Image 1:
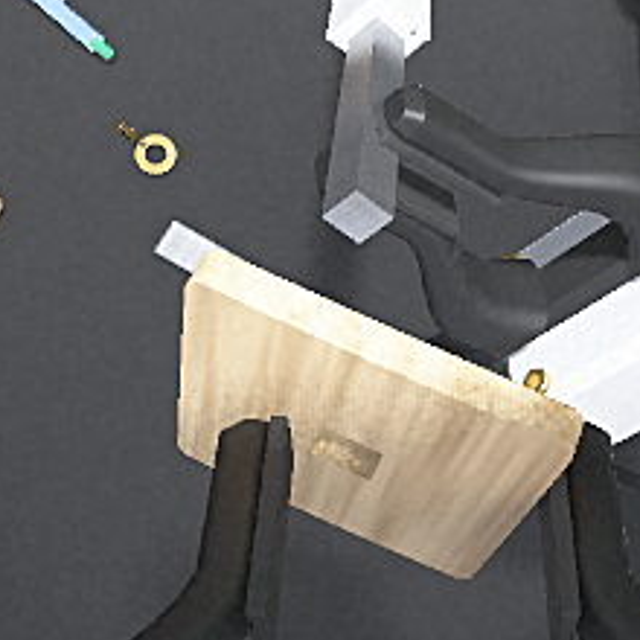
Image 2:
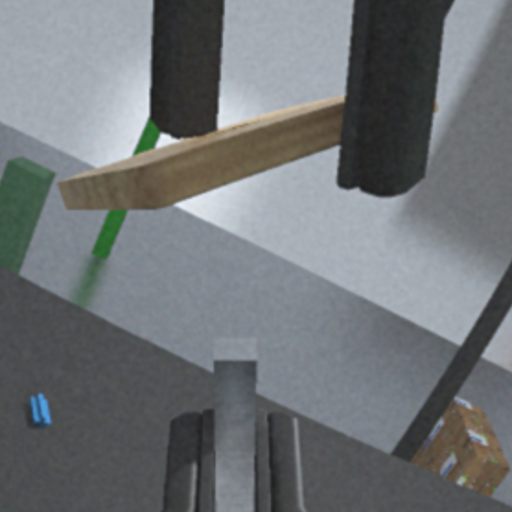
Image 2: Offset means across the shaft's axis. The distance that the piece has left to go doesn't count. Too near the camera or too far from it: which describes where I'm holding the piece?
Too near the camera.

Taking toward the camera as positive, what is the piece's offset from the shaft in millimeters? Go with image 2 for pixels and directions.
3.1 mm

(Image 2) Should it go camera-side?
No.

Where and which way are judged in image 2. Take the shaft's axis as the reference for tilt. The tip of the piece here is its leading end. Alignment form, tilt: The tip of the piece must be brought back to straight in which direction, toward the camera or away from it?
The tip must be brought back 10° away from the camera.

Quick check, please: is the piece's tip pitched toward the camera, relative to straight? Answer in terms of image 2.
Yes

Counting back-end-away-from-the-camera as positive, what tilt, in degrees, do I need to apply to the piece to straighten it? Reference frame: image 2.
-10 degrees

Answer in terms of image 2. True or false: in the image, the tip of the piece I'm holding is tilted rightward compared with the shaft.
True

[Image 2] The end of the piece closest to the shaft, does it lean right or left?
It leans right.

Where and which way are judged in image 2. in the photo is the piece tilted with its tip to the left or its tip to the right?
right
